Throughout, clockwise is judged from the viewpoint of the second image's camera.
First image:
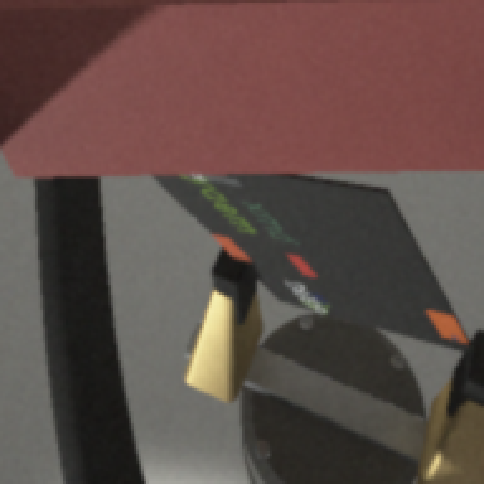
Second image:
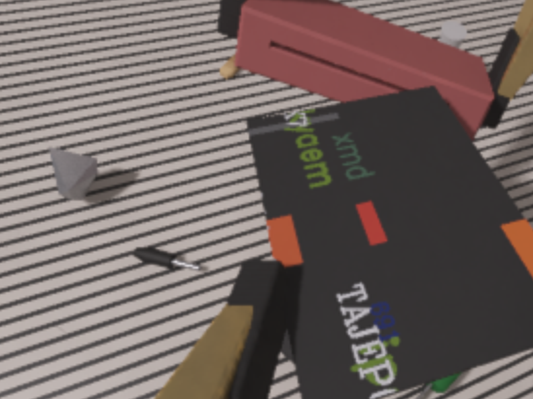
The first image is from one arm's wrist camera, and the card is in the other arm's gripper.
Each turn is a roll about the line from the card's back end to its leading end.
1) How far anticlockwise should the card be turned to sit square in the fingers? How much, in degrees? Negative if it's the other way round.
3
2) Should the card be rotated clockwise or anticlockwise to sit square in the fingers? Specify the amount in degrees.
3° anticlockwise
